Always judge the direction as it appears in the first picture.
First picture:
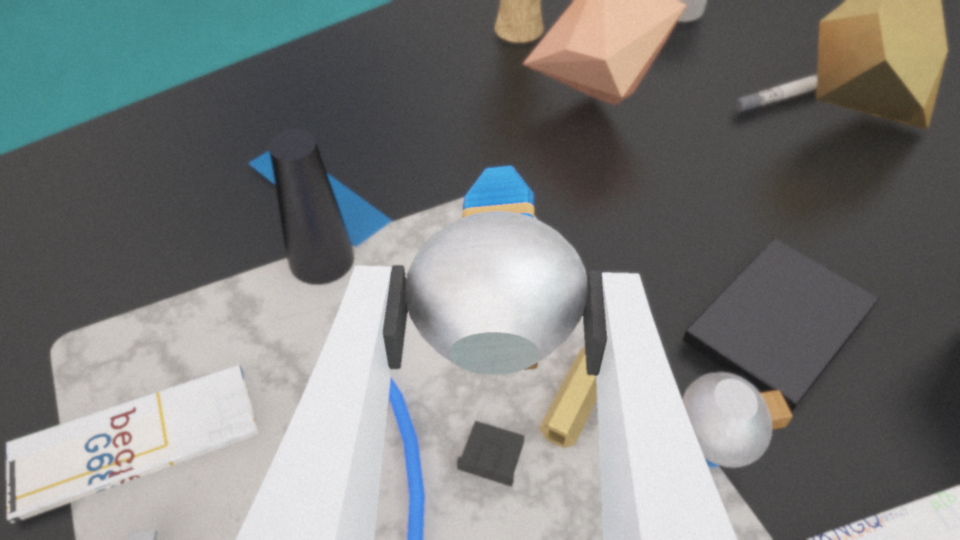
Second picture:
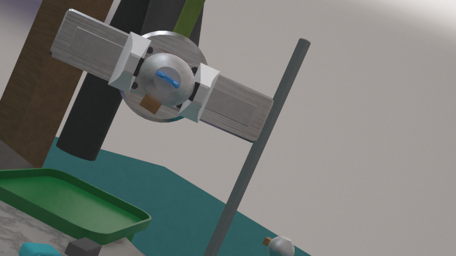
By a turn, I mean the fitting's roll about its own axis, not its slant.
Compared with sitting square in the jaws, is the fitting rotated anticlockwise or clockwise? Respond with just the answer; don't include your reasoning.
anticlockwise

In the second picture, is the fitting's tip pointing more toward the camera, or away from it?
toward
